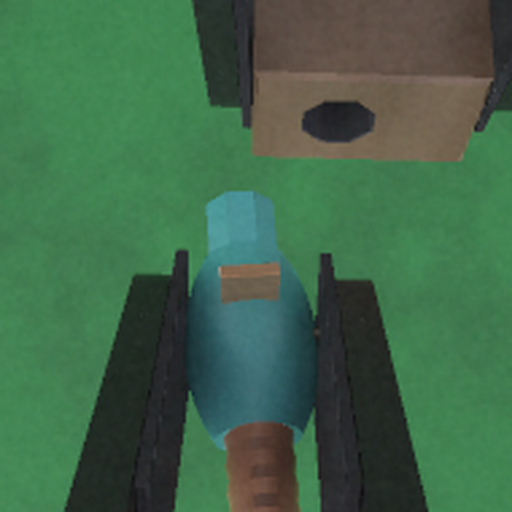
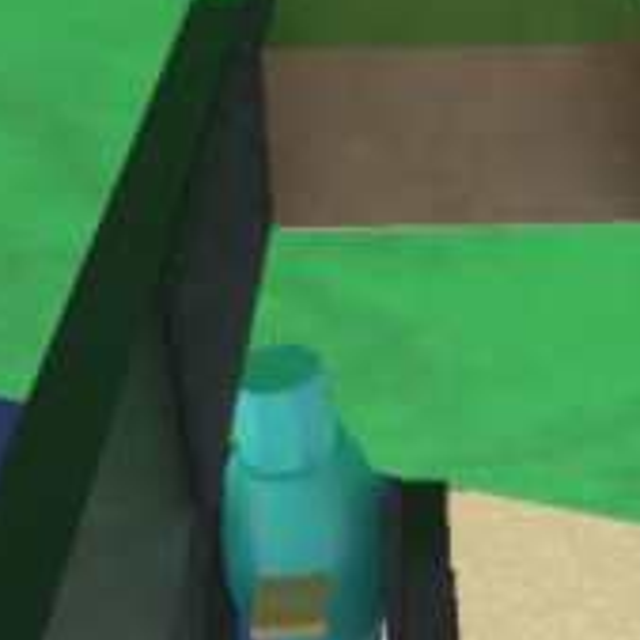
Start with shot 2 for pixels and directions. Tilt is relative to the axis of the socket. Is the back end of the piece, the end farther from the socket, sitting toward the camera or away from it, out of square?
Toward the camera
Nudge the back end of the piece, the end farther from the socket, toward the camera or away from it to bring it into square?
Away from it
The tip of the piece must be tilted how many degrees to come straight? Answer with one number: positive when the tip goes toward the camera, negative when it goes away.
+3°
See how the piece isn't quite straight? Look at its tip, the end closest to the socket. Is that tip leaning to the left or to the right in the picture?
Left
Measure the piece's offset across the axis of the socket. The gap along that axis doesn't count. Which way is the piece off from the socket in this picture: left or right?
left
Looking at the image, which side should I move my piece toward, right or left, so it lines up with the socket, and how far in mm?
Right, 13.2 mm
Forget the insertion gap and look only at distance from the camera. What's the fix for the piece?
Move it away from the camera.
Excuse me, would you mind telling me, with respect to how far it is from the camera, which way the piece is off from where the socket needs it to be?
Too near the camera
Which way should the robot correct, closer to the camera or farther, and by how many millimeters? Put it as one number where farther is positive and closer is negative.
+3.9 mm
